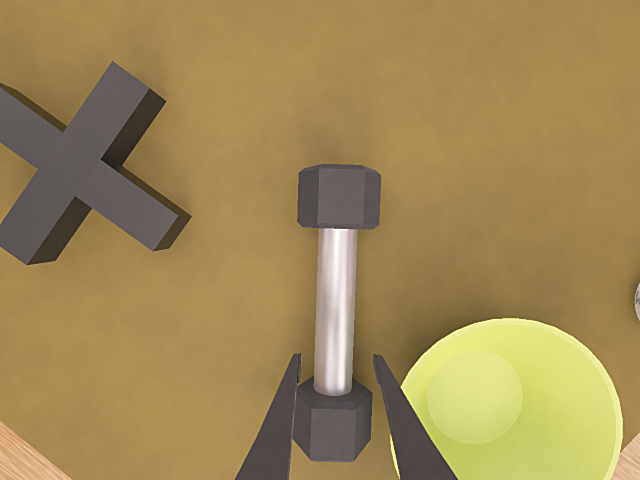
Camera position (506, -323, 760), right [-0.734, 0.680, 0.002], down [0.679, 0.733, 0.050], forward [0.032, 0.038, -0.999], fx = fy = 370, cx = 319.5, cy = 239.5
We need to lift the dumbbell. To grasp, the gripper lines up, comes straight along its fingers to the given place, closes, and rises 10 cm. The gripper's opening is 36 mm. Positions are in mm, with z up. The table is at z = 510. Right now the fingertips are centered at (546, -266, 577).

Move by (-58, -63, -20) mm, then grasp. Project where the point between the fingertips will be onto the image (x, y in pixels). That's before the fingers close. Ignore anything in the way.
(335, 189)

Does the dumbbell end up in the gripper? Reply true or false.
false
